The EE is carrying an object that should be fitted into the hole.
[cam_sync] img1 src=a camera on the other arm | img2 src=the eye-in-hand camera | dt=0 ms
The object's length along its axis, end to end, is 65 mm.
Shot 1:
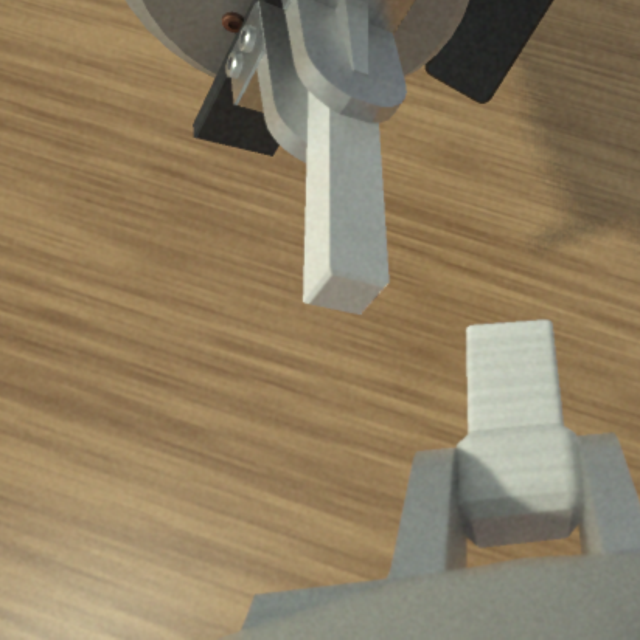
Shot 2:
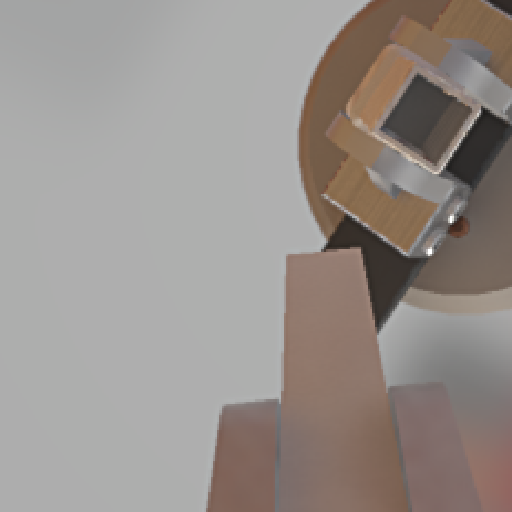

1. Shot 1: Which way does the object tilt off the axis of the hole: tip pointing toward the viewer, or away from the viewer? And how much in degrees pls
Away, 1°
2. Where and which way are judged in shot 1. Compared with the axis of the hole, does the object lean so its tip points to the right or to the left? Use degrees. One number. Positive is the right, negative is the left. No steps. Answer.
6
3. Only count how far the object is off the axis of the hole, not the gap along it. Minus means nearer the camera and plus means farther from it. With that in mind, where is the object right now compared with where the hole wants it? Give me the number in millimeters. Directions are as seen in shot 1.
+5.6 mm
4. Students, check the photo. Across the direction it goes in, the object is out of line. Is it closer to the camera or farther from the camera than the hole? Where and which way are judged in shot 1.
Farther
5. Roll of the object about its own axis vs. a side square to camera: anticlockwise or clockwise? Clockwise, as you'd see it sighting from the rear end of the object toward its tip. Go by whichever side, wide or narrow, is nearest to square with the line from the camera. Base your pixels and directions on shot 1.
Anticlockwise
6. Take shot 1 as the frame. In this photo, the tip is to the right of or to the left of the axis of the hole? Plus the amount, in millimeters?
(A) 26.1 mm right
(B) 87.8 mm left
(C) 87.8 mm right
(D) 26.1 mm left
D
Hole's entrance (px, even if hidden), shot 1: [510, 343]
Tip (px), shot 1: [346, 295]
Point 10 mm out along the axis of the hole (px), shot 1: [507, 292]
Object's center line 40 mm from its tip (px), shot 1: [343, 133]
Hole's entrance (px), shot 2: [426, 119]
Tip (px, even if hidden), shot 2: [326, 283]
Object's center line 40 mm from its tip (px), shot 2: [338, 441]
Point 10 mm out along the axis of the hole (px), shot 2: [438, 128]
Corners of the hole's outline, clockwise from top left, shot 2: [417, 71], [473, 109], [435, 166], [379, 129]
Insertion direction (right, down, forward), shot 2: [-0.18, -0.16, 0.97]
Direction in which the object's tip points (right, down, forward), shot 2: [-0.15, -0.26, 0.95]
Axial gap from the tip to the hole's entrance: 12.9 mm
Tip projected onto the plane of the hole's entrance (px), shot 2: [321, 258]
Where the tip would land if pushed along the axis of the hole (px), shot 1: [338, 362]
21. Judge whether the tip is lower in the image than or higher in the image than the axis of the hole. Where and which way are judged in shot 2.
Lower
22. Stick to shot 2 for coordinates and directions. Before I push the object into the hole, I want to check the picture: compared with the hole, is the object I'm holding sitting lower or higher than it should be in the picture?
lower
